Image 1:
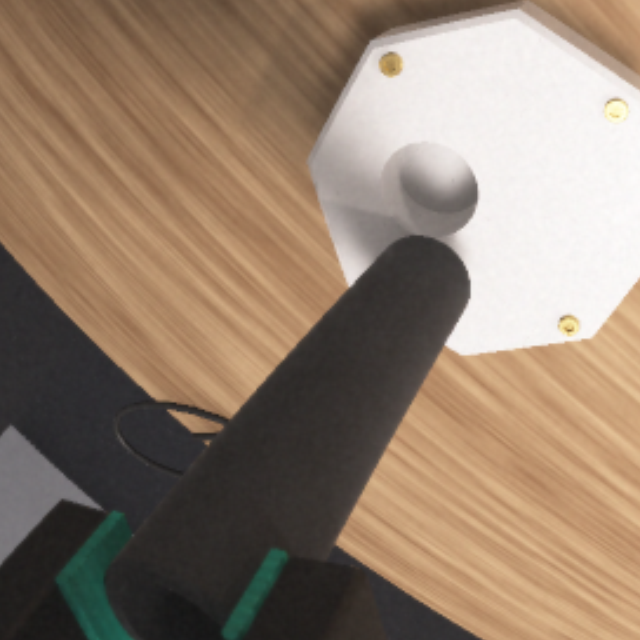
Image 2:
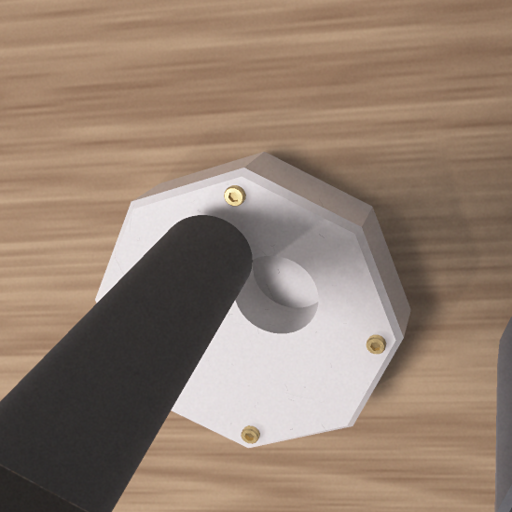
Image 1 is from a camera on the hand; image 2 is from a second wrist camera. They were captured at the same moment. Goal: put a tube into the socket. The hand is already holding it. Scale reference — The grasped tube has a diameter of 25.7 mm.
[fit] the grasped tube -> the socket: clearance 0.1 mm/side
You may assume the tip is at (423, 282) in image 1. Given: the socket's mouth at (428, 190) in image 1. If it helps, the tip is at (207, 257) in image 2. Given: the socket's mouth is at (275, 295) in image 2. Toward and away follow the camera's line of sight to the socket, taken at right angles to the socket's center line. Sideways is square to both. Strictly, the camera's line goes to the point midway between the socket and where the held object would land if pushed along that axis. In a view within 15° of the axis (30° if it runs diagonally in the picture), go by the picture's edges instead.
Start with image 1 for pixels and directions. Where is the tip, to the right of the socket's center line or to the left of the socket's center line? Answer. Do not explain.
Right

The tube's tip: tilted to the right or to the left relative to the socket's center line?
Right

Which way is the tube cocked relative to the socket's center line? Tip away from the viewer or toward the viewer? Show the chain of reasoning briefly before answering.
If it were straight, the tube would be seen about 32° from end-on
It's seen about 30° from end-on
Its back end leans 32 - 30 = 2° toward the viewer, so its tip points away from the viewer
So: Away

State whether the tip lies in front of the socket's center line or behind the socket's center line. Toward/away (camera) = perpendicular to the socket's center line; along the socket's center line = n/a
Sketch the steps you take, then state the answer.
Image 1: tip at (423, 282), socket at (428, 190)
Image 2: tip at (207, 257), socket at (275, 295)
Let g be the gap along the axis, d the offset away from image 1's camera, and s the offset to the right in image 1
s ≈ 10.3 mm
In image 1 it looks 20.4 mm out along the axis: 0.44 g + 0.9 d - 0.05 s = 20.4
In image 2 it looks 1.4 mm out along the axis: 0.56 g - 0.48 d + 0.68 s = 1.4
Solving: g = 7.0 mm, d = 19.8 mm
So: Behind

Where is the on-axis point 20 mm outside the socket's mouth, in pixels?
(407, 223)

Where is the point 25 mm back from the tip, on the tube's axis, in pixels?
(390, 326)

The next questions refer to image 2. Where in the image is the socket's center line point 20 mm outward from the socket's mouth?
(251, 330)

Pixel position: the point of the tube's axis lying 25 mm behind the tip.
(174, 300)

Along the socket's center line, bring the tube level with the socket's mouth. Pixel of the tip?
(217, 246)

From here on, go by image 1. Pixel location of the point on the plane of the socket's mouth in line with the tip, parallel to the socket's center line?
(429, 269)

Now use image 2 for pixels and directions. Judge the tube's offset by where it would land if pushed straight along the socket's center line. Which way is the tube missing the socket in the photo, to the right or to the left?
It's missing it to the left.
